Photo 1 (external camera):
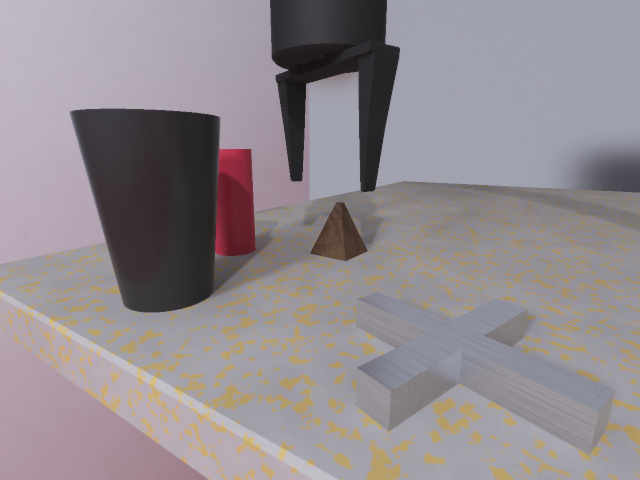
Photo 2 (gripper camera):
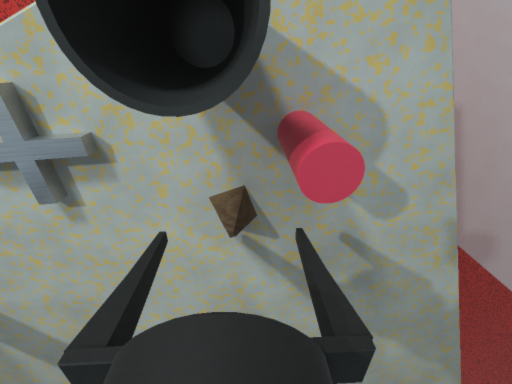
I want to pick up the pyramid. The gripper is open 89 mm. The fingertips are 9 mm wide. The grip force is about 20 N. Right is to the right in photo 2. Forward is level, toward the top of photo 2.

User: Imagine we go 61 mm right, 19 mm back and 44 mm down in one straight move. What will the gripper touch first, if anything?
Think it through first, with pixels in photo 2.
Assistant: Path of the gripper's tip: (232, 234) to (303, 218)
Height above the table: 55 mm to 11 mm
After 45 mm, a finger hits the pyramid at (222, 222).
Answer: The pyramid
